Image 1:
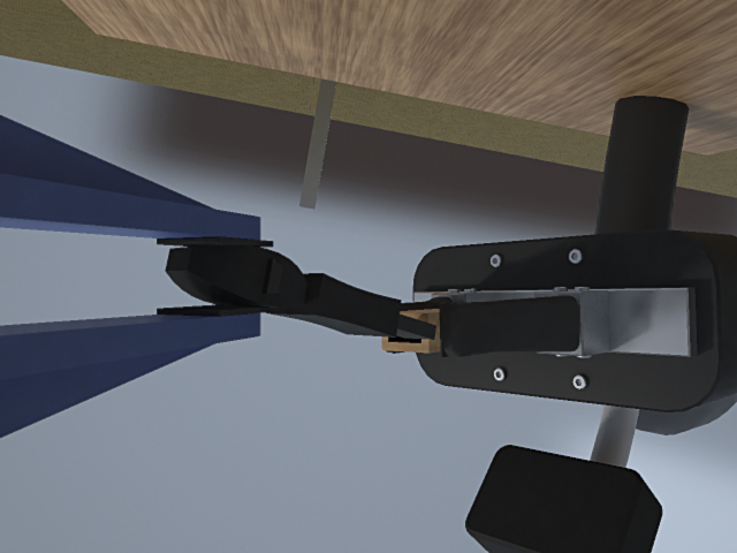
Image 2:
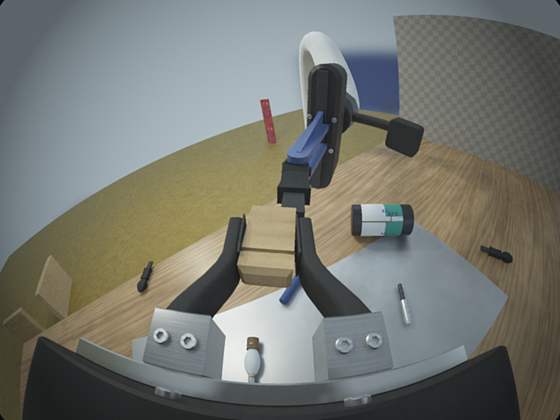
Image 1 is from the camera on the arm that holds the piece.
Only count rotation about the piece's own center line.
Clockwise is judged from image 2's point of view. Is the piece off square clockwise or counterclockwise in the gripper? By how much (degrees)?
Clockwise, 0.8 deg
